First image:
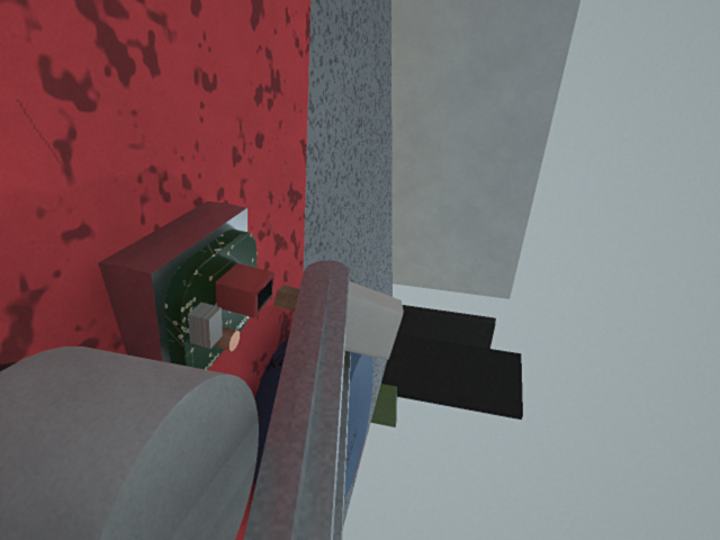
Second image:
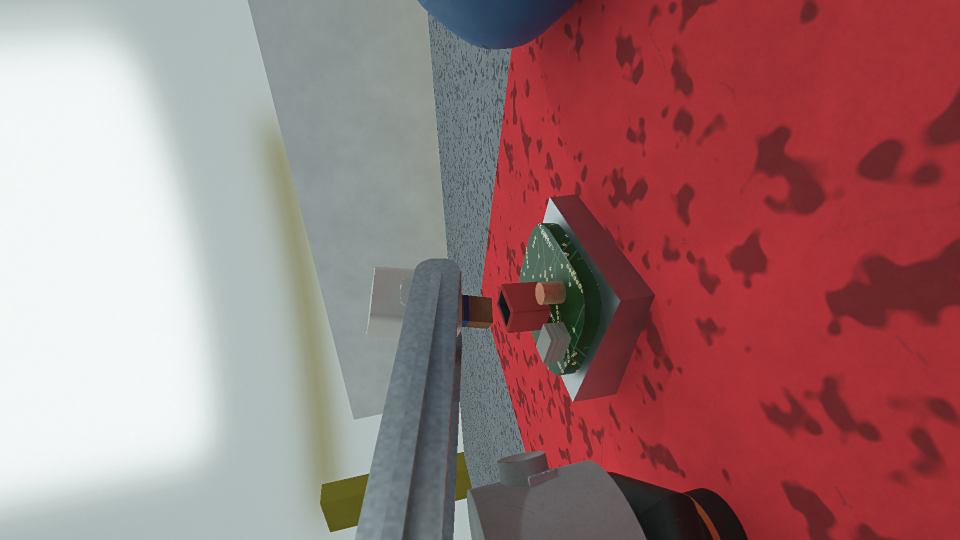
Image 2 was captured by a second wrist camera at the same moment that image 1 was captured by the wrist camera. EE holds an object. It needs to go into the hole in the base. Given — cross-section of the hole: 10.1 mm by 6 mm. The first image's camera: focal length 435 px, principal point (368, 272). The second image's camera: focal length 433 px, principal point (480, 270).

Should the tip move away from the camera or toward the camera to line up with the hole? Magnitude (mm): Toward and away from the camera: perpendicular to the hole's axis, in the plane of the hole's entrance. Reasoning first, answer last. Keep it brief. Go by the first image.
The first image: tip at (278, 294), hole at (265, 294)
The second image: tip at (490, 313), hole at (503, 308)
Let g be the gap along the axis, d the offset away from the first image's camera, and s the offset downward in the first image
s ≈ -1.1 mm
In the first image it looks 3.9 mm out along the axis: 0.94 g + 0.35 d = 3.9
In the second image it looks 1.3 mm across the axis (down is positive): -0.99 d - 0.13 s = 1.3
Solving: g = 4.6 mm, d = -1.2 mm
So: Away, 1.2 mm
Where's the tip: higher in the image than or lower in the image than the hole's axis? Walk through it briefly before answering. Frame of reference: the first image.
Tip at (278, 294), hole at (265, 294)
Gap along the axis ≈ 4.6 mm
Pushed straight in, it lands at (264, 291)
Its miss has a component of 3.4 px up in the image
Scale that way ≈ 3.16 px/mm
Offset = 3.4 / 3.16 = 1.1 mm
So: Higher
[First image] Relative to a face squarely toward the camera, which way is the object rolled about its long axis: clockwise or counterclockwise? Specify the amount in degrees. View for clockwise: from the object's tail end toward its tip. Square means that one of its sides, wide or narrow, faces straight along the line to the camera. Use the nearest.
Counterclockwise, 16°
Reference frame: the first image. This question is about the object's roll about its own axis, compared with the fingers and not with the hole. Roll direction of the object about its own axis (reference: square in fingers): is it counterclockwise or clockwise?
Clockwise
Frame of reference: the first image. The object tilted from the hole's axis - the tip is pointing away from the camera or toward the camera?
Toward
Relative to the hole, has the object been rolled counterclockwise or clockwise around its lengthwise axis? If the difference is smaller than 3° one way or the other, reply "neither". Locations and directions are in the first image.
Clockwise
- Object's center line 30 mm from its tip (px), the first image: (369, 321)
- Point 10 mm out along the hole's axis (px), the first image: (294, 302)
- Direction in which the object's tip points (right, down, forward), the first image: [-0.96, -0.28, -0.02]
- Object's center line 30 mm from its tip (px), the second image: (398, 304)
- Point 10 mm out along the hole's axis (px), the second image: (474, 310)
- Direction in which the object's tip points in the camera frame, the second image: [0.96, 0.12, 0.26]
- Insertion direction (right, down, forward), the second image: [0.96, -0.05, 0.27]
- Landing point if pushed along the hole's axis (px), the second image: (503, 312)
